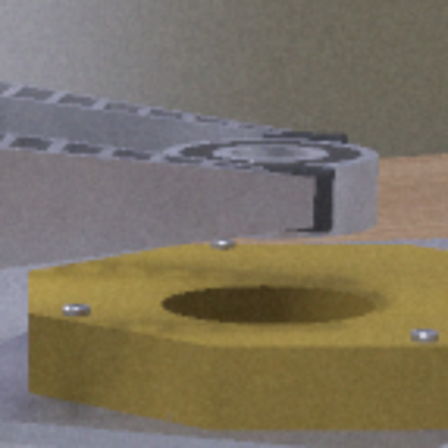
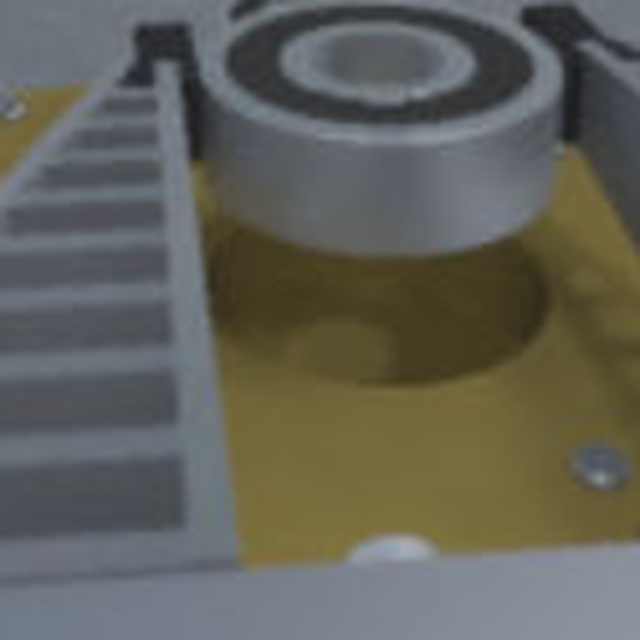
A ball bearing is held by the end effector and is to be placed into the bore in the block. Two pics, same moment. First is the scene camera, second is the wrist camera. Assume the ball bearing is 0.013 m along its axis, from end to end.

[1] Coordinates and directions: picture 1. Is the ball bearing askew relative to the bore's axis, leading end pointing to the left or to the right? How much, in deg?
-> 0°
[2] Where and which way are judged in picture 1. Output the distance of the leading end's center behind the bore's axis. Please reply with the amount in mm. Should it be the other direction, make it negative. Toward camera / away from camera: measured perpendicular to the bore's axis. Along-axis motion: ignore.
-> 0
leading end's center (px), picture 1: (269, 221)
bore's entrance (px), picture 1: (268, 304)
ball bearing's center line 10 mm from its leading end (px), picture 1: (270, 170)
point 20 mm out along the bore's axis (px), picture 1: (270, 203)
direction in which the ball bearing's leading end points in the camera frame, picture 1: [0.00, 0.95, 0.31]
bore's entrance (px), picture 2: (373, 279)
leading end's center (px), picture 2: (374, 161)
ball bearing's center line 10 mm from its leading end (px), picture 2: (376, 84)
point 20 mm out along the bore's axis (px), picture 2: (376, 133)
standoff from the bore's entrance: 16 mm
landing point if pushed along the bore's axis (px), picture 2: (372, 279)
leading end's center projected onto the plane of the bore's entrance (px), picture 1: (267, 304)
